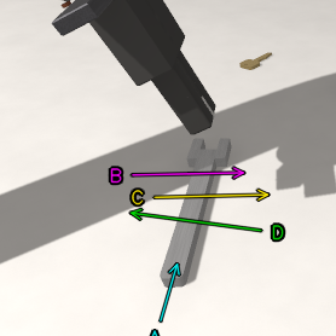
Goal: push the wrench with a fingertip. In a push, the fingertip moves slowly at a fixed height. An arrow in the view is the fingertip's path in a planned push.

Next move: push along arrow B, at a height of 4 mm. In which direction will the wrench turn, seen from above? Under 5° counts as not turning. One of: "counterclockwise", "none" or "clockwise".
clockwise
